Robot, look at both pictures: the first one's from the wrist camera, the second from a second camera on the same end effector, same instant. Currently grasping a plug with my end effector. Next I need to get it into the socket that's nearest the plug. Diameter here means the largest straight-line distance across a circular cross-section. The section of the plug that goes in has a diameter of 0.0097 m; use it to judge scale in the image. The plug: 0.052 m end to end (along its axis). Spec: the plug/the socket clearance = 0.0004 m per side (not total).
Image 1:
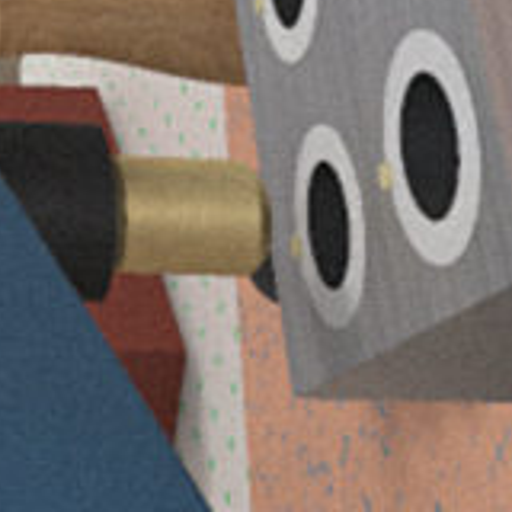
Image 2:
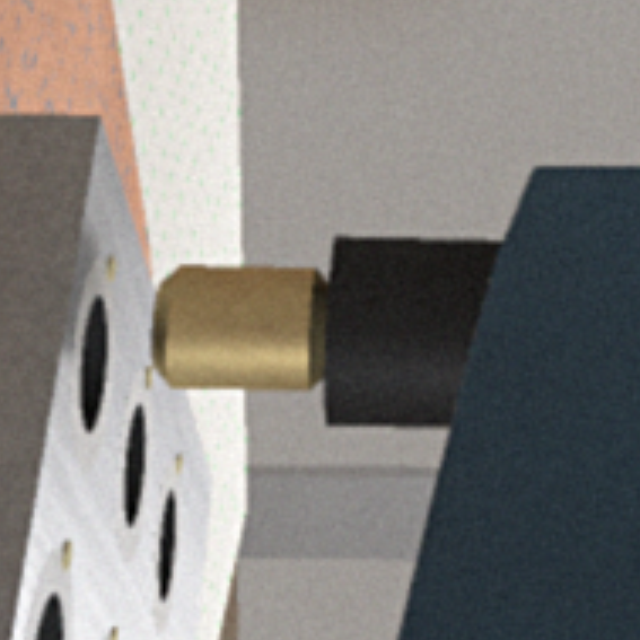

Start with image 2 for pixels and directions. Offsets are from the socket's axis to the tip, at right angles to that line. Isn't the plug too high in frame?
Yes
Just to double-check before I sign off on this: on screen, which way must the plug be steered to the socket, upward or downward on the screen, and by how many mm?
Downward, 3.0 mm
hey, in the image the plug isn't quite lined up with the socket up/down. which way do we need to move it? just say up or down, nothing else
down
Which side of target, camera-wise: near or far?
Far.
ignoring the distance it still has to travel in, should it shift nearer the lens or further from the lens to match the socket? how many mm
nearer the lens, 2.7 mm
